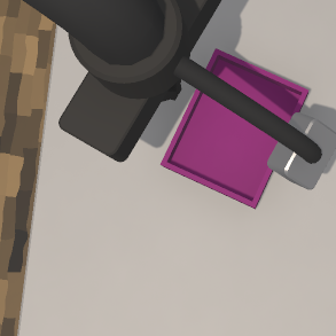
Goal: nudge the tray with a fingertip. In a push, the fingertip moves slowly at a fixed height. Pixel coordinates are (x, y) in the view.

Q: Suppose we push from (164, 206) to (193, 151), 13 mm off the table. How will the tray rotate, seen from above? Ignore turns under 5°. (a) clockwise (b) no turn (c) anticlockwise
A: a
